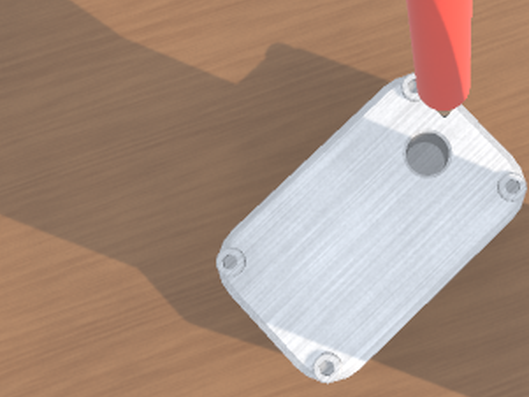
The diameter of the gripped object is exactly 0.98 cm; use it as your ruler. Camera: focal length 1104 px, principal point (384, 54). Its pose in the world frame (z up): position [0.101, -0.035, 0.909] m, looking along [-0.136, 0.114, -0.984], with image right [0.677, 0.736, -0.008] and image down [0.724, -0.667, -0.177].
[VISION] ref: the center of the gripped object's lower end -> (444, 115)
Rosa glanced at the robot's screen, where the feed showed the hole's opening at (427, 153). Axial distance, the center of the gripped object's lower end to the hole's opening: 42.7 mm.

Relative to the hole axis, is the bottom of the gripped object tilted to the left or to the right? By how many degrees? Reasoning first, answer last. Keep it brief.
Bottom at (444, 115)
50 mm back along its center line: (440, 22)
If it were straight, that would be at (459, 75)
The difference has a component of 18.4 px to the left
At about 6.4 px/mm, that's 18.4 / 6.4 = 2.9 mm
Its top leans asin(2.9 / 50) = 3° that way, so its bottom points to the right
Answer: 3° right

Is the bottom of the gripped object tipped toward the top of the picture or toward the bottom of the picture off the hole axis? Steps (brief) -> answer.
Bottom at (444, 115)
50 mm back along its center line: (440, 22)
If it were straight, that would be at (459, 75)
The difference has a component of 54.0 px toward the top of the picture
At about 6.28 px/mm, that's 54.0 / 6.28 = 8.6 mm
Its top leans asin(8.6 / 50) = 10° that way, so its bottom points toward the bottom of the picture
Answer: down

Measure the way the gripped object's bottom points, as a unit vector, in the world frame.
[0.17, -0.07, -0.98]

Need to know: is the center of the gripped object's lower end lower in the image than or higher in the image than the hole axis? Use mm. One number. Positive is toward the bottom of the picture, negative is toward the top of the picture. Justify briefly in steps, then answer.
Bottom at (444, 115), hole at (427, 153)
Gap along the axis ≈ 42.7 mm
Pushed straight in, it lands at (436, 137)
Its miss has a component of 16.1 px toward the top of the picture
Scale that way ≈ 4.2 px/mm
Offset = 16.1 / 4.2 = 3.8 mm
Answer: -3.8

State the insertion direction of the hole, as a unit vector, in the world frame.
[0.00, 0.00, -1.00]

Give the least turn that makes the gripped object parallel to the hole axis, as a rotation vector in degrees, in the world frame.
[4, 10, 0]

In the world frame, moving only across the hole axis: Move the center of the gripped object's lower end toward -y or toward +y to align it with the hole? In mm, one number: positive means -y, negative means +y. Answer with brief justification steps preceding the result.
Move to the right ≈ -2.2 mm, along [0.68, 0.74, 0.00]
Move toward the bottom of the picture ≈ 3.8 mm, along [0.74, -0.68, 0.00]
y: -2.2 × 0.74 + 3.8 × -0.68 = -4.2 mm
Answer: 4.2
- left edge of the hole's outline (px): (405, 153)
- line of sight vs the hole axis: 5°
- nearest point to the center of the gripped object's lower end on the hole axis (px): (434, 134)
